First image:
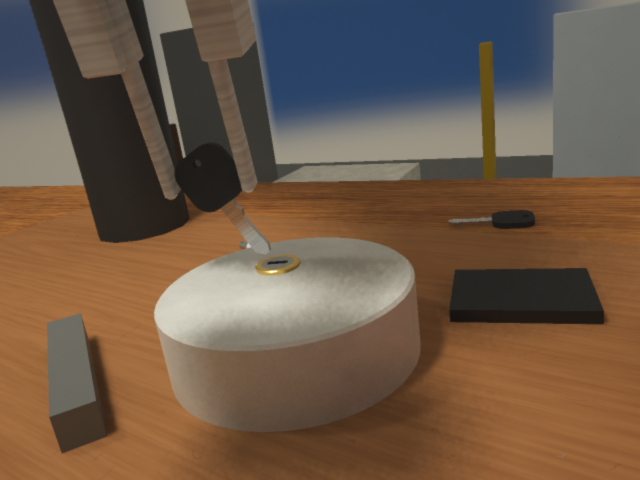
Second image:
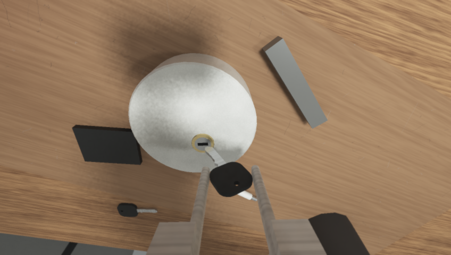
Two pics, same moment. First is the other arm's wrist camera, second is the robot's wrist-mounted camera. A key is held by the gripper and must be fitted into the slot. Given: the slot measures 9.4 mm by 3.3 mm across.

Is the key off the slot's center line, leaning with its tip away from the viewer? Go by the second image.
yes
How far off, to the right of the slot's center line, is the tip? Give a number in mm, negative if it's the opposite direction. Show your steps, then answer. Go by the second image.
Tip at (206, 148), slot at (202, 144)
Gap along the axis ≈ 5.3 mm
Pushed straight in, it lands at (206, 144)
Its miss has a component of 4.1 px to the right
Scale that way ≈ 1.13 px/mm
Offset = 4.1 / 1.13 = 3.6 mm
Final answer: 3.6
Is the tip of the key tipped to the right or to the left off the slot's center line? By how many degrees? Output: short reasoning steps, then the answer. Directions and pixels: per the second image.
Tip at (206, 148)
50 mm back along its center line: (237, 185)
If it were straight, that would be at (200, 195)
The difference has a component of 35.6 px to the right
At about 1.51 px/mm, that's 35.6 / 1.51 = 23.6 mm
Its rear end leans asin(23.6 / 50) = 28° that way, so its tip points to the left
Final answer: left, 28°
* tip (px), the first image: (268, 251)
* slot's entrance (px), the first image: (277, 262)
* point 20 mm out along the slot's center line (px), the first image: (270, 220)
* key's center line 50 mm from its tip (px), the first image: (196, 161)
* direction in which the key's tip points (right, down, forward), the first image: [0.59, 0.78, 0.21]
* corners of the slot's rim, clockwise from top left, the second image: (197, 142), (207, 142), (208, 145), (197, 145)
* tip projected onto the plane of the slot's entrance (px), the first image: (270, 262)
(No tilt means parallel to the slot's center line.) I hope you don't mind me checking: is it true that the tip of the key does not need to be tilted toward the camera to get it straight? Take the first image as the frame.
Yes
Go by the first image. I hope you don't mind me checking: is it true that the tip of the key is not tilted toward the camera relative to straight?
No
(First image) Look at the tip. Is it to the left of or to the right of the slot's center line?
left
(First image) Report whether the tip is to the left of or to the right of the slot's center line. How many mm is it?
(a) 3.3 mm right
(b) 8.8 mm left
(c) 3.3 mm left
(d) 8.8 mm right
c
